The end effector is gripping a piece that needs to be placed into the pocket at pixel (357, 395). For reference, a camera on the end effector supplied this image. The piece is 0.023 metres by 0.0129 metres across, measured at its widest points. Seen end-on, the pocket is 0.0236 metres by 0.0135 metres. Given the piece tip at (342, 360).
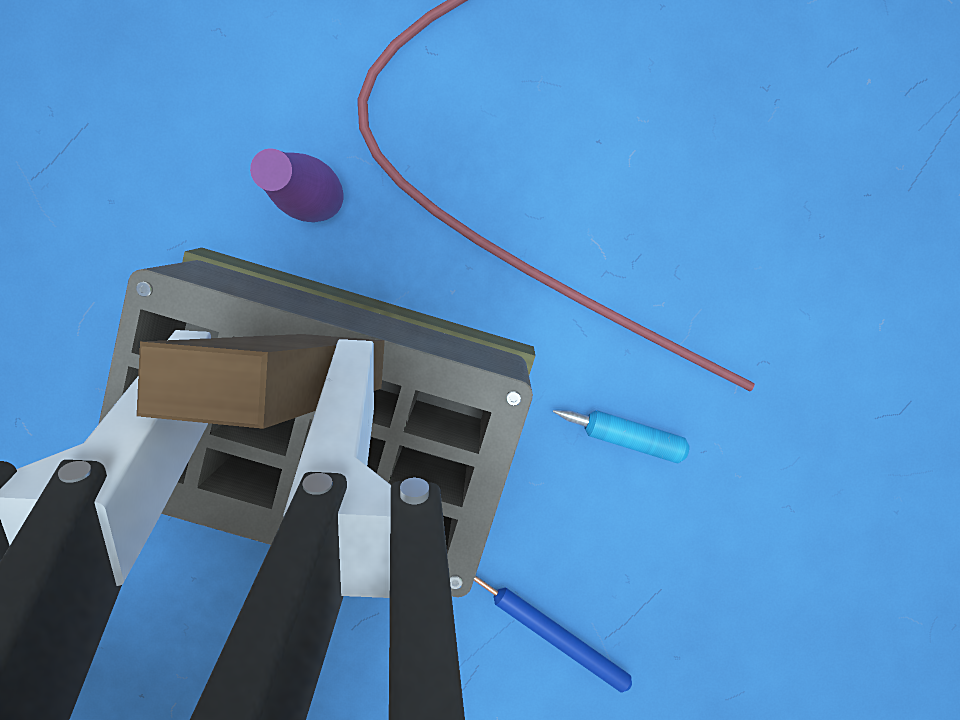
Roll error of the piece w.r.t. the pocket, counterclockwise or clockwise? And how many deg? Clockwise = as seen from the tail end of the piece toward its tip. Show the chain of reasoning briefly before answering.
Across its tip, its midline runs from (341, 381) to (343, 339)
Matched to the pocket, that would run from (336, 380) to (348, 340)
So it's rolled about 13° counterclockwise
Answer: 13° counterclockwise
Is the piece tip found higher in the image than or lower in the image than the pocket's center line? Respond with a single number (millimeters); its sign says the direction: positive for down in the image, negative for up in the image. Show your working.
Tip at (342, 360), pocket at (357, 395)
Gap along the axis ≈ 16.7 mm
Pushed straight in, it lands at (353, 349)
Its miss has a component of 46.2 px up in the image
Scale that way ≈ 3.31 px/mm
Offset = 46.2 / 3.31 = 14.0 mm
Answer: -14.0
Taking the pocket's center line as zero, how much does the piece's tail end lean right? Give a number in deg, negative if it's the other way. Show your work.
Tip at (342, 360)
50 mm back along its center line: (266, 373)
If it were straight, that would be at (294, 408)
The difference has a component of 27.4 px left
At about 4.83 px/mm, that's 27.4 / 4.83 = 5.7 mm
Its tail end leans asin(5.7 / 50) = 7° that way, so its tip points right
Answer: -7
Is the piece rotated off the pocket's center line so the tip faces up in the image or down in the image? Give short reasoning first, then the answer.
Tip at (342, 360)
50 mm back along its center line: (266, 373)
If it were straight, that would be at (294, 408)
The difference has a component of 33.7 px up in the image
At about 4.73 px/mm, that's 33.7 / 4.73 = 7.1 mm
Its tail end leans asin(7.1 / 50) = 8° that way, so its tip points down in the image
Answer: Down
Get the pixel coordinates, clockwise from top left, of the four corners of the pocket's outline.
(324, 363), (401, 385), (389, 428), (313, 405)
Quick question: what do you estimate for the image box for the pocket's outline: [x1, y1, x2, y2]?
[313, 363, 401, 428]
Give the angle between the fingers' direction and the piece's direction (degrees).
29
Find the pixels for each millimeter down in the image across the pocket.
3.3
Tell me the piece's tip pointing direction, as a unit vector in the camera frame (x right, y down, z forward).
[0.13, -0.05, 0.99]
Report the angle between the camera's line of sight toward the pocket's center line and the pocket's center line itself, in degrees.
17
